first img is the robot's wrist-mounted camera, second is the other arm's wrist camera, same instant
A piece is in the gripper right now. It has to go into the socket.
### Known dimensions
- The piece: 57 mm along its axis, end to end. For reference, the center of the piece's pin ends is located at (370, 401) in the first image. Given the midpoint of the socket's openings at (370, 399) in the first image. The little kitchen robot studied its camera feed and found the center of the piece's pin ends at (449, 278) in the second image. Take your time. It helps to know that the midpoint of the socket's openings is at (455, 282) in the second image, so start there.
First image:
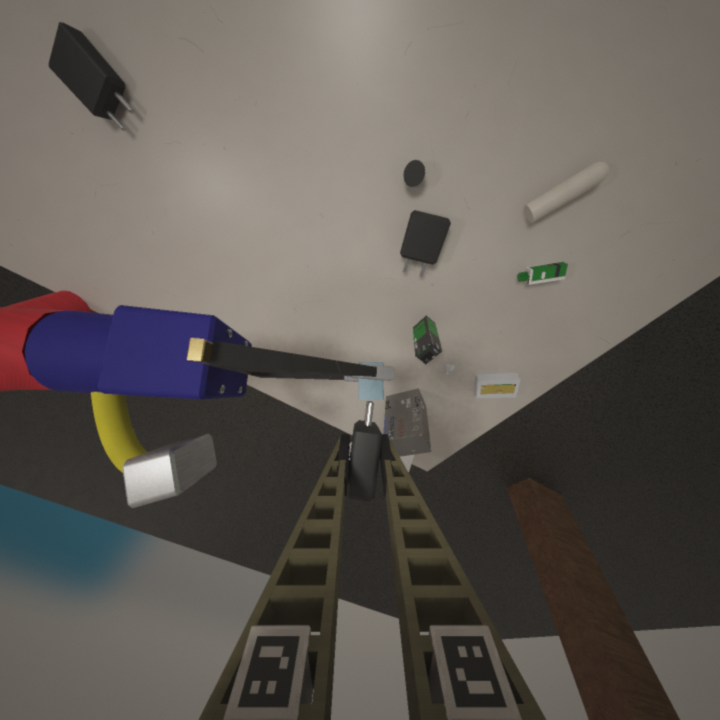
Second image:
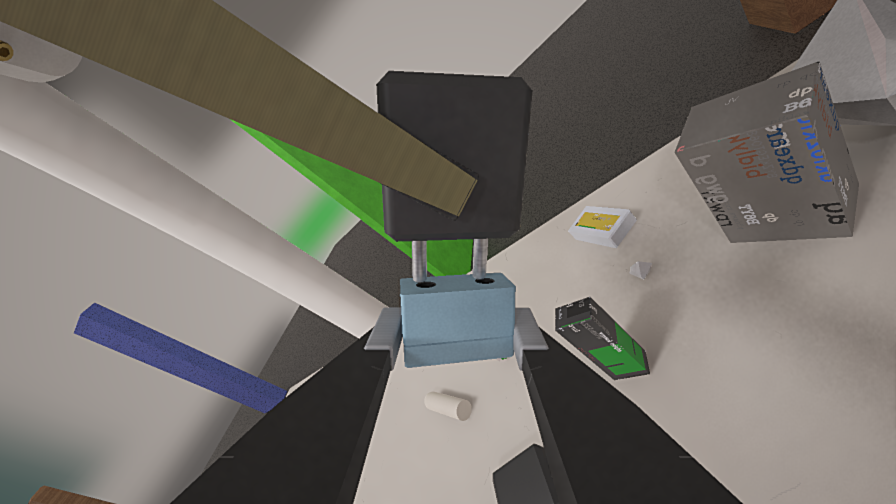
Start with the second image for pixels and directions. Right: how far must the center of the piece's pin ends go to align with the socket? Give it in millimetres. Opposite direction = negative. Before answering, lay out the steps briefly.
Tip at (449, 278), socket at (455, 282)
Gap along the axis ≈ 1.4 mm
Pushed straight in, it lands at (450, 283)
Its miss has a component of 5.9 px left
Scale that way ≈ 3.14 px/mm
Offset = 5.9 / 3.14 = 1.9 mm
So: +1.9

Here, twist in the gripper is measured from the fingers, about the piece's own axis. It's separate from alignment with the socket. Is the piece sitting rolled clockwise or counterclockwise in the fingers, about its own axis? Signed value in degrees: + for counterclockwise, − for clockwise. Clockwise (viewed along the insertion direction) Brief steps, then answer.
Across its tip, its midline runs from (413, 280) to (485, 277)
Square in the fingers, that would run from (413, 280) to (485, 277)
So it's rolled about 0°
So: 0

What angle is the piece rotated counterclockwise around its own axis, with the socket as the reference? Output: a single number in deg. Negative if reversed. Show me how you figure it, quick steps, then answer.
Across its tip, its midline runs from (413, 280) to (485, 277)
Matched to the socket, that would run from (413, 280) to (485, 277)
So it's rolled about 0°
So: 0

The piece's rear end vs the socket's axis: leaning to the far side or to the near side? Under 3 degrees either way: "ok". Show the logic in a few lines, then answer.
Tip at (449, 278)
50 mm back along its center line: (452, 107)
If it were straight, that would be at (447, 109)
The difference has a component of 4.1 px to the near side
At about 0.66 px/mm, that's 4.1 / 0.66 = 6.2 mm
Its rear end leans asin(6.2 / 50) = 7° that way, so its tip points to the far side
So: near side

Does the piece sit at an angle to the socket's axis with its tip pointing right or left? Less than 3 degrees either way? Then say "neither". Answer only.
neither

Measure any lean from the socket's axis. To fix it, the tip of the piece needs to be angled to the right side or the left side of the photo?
It needs to be angled to the right side.
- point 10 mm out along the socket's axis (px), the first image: (370, 414)
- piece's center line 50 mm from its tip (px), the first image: (360, 477)
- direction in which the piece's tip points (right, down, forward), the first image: [0.13, -0.98, 0.13]
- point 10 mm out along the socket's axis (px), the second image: (455, 252)
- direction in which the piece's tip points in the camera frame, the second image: [-0.02, 0.93, 0.35]
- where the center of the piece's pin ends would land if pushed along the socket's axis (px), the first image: (370, 399)

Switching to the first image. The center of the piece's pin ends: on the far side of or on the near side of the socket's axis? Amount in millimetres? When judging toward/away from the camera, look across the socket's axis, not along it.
near side, 1.9 mm

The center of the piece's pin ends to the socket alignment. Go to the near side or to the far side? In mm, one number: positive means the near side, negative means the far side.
-1.9

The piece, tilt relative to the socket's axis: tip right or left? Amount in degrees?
right, 7 degrees

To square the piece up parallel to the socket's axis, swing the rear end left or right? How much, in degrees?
right, 7 degrees
